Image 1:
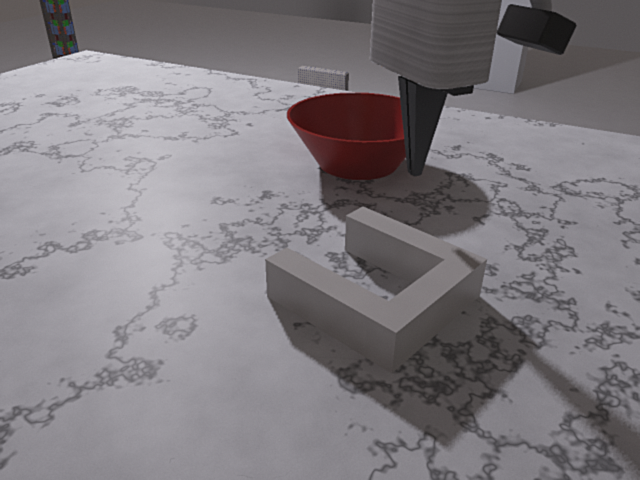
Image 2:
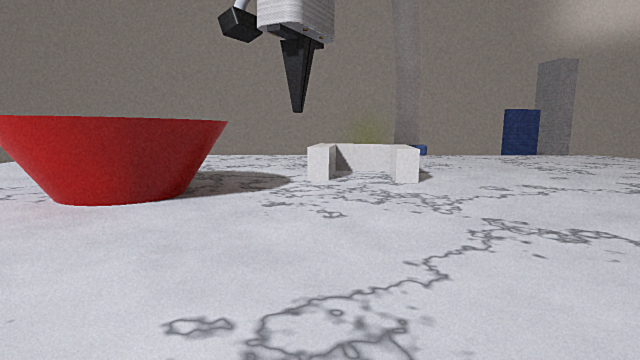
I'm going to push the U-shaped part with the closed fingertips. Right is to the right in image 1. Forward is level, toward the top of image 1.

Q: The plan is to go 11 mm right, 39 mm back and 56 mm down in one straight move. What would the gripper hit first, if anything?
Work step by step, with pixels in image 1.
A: Path of the gripper's tip: [414, 174] to [429, 261]
Height above the table: 69 mm to 13 mm
After 44 mm, a finger hits the U-shaped part at [421, 231].
Answer: The U-shaped part
